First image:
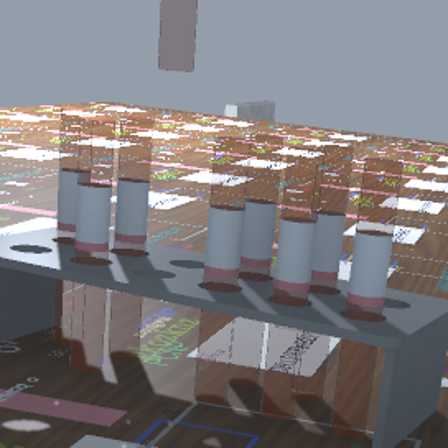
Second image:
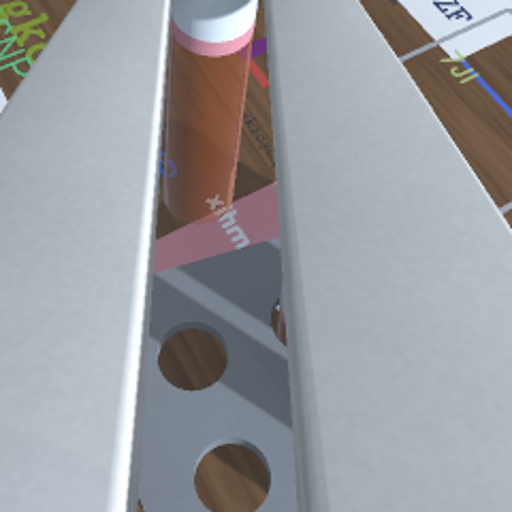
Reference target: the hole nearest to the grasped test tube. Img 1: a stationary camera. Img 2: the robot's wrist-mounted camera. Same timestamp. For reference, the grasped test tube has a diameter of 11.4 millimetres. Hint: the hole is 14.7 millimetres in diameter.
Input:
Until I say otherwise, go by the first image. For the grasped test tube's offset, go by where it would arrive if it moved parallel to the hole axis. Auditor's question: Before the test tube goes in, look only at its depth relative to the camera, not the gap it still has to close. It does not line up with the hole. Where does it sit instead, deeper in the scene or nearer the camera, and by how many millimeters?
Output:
Deeper in the scene, 3 mm
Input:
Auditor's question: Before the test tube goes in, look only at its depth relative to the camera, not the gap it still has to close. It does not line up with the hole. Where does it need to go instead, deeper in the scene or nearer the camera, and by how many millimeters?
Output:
Nearer the camera, 3 mm
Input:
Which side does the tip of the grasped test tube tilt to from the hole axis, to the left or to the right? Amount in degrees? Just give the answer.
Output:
right, 1 degree
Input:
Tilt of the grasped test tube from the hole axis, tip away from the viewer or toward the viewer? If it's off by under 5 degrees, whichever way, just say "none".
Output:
none
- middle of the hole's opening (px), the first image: [154, 273]
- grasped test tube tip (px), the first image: [175, 71]
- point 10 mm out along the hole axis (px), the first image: [156, 243]
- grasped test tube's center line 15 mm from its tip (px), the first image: [178, 20]
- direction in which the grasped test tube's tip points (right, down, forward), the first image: [-0.08, 0.95, 0.31]
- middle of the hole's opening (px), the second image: [192, 355]
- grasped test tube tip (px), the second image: [197, 196]
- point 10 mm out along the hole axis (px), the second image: [193, 332]
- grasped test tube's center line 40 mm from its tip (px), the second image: [211, 36]
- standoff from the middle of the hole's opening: 65 mm
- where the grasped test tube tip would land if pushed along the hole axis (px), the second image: [194, 374]
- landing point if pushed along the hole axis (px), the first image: [161, 272]
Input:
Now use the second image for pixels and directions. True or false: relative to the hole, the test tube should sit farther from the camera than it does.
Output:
True
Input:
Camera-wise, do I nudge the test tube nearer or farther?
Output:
farther
